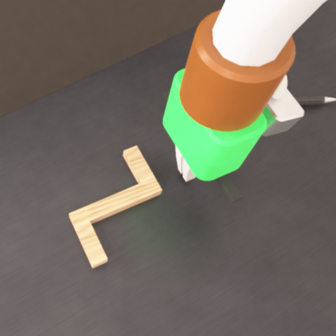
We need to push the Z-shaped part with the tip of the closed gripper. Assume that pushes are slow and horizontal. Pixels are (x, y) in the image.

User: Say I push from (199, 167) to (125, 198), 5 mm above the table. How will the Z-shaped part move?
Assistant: It slides along with almost no turn.

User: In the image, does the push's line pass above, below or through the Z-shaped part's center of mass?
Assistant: Through it

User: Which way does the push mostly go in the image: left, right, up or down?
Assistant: left
